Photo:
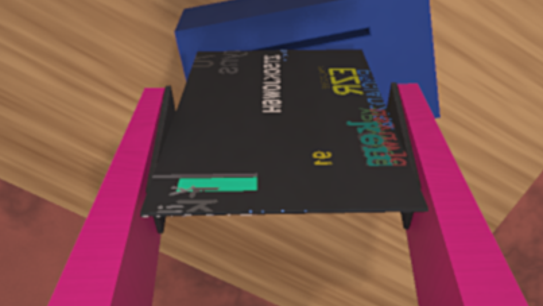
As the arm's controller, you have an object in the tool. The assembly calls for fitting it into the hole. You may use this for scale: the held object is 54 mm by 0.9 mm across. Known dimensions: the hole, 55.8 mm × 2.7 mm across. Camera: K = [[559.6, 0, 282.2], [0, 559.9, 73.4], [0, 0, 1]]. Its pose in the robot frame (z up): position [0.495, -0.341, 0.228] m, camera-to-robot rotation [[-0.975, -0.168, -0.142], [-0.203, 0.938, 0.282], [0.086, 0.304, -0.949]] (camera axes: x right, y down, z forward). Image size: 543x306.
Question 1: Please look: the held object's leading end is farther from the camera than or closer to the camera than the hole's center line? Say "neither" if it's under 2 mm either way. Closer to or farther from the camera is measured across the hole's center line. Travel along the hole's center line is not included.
Closer
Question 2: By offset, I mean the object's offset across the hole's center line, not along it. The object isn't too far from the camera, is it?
No, it isn't.
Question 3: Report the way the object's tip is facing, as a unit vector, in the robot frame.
[-0.05, -0.10, -0.99]
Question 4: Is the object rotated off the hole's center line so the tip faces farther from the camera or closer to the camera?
Closer
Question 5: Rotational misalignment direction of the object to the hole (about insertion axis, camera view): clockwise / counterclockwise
clockwise
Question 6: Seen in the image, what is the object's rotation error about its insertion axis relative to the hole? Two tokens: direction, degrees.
clockwise 9
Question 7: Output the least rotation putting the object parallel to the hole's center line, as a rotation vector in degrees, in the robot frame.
[6, -3, 0]
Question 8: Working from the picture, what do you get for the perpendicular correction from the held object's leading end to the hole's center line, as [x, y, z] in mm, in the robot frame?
[-5.2, 0.4, 0.0]
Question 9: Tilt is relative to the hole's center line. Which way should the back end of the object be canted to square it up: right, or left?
It should be canted right.
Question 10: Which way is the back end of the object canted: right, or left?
It's canted left.
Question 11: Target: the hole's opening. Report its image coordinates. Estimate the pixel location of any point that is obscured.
(291, 46)
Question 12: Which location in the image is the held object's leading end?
(279, 51)
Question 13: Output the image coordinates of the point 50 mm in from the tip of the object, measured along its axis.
(281, 122)
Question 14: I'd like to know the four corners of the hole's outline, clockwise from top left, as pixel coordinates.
(211, 58), (369, 27), (370, 35), (213, 65)
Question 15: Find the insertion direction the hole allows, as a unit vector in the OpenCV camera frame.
[-0.09, -0.30, 0.95]
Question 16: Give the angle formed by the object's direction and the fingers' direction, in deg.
20 deg
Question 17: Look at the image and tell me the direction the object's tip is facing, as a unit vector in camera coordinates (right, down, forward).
[-0.02, -0.39, 0.92]
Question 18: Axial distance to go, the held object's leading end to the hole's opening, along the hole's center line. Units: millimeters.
11 mm
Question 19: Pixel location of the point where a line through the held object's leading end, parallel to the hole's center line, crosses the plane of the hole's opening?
(277, 43)
